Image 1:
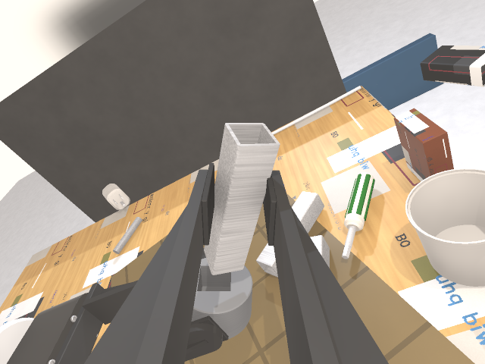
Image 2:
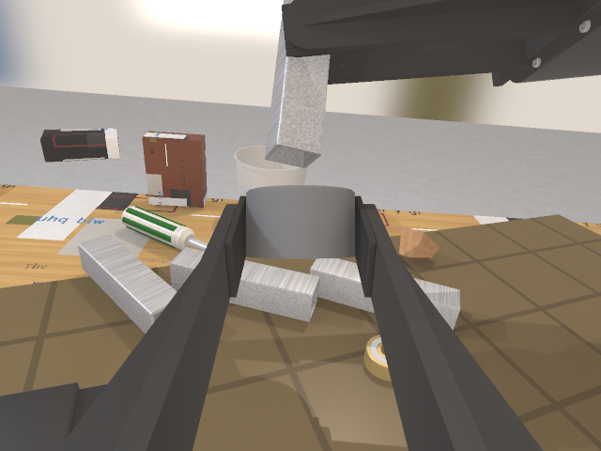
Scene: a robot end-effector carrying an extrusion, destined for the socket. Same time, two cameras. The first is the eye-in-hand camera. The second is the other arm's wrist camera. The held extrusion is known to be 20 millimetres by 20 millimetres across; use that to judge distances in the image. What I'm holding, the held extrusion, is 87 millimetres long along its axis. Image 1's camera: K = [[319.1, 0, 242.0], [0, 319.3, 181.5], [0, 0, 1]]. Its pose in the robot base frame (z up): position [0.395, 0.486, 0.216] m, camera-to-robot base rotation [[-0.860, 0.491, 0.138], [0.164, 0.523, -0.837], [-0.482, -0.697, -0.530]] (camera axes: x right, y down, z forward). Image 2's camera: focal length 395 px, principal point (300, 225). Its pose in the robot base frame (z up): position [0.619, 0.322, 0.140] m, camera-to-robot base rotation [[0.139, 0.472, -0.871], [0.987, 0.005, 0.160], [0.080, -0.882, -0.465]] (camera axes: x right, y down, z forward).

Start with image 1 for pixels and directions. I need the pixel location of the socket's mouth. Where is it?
(215, 277)
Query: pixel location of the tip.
(223, 259)
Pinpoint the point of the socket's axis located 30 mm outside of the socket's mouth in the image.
(213, 242)
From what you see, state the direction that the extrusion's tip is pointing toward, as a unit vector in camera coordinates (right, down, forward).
[-0.18, 0.78, 0.60]
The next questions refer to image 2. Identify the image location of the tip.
(292, 157)
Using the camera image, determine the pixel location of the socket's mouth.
(293, 191)
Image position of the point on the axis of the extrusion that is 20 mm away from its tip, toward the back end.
(296, 114)
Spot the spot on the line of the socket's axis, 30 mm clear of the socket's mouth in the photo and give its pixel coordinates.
(293, 120)
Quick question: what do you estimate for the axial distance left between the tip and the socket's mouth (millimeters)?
15.8 mm
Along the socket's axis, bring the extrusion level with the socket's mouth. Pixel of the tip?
(292, 193)
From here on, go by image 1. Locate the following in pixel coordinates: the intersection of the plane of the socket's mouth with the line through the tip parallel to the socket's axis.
(223, 277)
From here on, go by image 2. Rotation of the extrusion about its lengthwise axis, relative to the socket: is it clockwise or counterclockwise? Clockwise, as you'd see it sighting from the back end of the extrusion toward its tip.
counterclockwise
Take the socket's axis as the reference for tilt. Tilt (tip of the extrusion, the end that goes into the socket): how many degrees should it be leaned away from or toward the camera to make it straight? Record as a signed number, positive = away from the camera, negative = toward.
10°
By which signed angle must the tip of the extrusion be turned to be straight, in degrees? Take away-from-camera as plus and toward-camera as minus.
+10°
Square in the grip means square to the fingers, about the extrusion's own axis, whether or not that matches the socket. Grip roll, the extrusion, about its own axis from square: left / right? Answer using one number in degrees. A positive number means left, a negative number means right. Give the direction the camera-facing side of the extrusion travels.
-20
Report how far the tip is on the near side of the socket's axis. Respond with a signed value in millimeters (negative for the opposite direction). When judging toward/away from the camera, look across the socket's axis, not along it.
-5.6
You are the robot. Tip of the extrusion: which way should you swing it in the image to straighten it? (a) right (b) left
a
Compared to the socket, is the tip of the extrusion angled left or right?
Left.
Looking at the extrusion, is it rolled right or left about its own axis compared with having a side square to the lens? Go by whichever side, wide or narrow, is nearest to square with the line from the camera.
right
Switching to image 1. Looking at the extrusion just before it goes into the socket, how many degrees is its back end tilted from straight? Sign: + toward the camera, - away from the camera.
+6°
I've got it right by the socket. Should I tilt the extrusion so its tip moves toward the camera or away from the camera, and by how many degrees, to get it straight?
Tip toward the camera, 6°
